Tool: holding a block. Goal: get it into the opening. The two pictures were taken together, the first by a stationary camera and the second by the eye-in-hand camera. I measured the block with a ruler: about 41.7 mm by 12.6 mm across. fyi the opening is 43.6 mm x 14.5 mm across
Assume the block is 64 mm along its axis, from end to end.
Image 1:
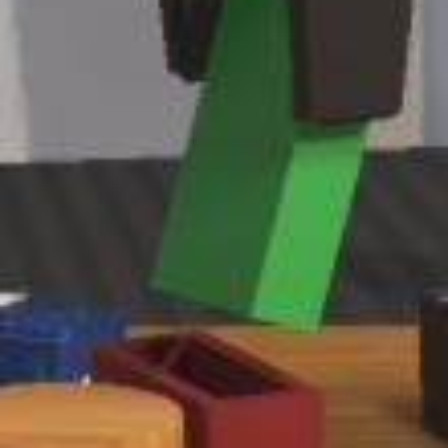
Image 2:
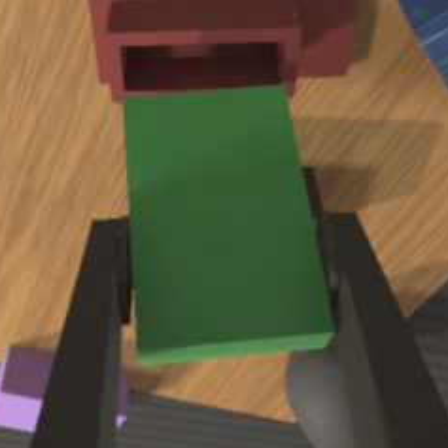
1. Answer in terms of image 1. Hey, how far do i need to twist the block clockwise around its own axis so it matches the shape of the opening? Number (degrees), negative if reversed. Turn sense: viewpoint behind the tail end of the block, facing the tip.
-0.2
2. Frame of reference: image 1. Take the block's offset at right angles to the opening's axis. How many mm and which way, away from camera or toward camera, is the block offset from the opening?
2 mm away from the camera.
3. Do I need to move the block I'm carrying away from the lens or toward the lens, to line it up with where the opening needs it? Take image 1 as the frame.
I need to move it toward the lens.
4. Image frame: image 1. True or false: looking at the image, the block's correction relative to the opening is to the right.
False
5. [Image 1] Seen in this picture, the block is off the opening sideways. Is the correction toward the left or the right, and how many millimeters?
Toward the left, 5 mm
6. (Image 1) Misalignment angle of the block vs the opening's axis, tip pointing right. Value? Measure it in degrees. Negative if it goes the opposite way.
-15.2
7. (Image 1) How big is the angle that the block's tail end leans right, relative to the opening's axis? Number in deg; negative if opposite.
15.2
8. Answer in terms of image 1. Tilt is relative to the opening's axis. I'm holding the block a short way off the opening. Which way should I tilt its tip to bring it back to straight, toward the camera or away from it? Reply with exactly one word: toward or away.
away
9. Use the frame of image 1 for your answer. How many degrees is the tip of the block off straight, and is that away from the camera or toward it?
11.7°, toward the camera
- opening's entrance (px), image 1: x=203, y=366
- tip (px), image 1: x=230, y=309
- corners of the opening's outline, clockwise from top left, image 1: x=115, y=344, x=190, y=336, x=295, y=389, x=216, y=399
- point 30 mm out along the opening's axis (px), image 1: x=200, y=198
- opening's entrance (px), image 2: x=202, y=67
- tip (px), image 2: x=203, y=104
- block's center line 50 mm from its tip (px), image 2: x=226, y=287
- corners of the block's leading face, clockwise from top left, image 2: x=122, y=97, x=284, y=84, x=278, y=112, x=126, y=124
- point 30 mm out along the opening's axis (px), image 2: x=207, y=138
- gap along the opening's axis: 10 mm
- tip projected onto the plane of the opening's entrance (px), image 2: x=202, y=83
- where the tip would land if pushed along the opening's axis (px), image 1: x=231, y=363
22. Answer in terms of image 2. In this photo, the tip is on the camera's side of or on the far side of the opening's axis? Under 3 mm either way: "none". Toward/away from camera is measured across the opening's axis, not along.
far side
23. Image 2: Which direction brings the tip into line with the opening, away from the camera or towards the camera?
towards
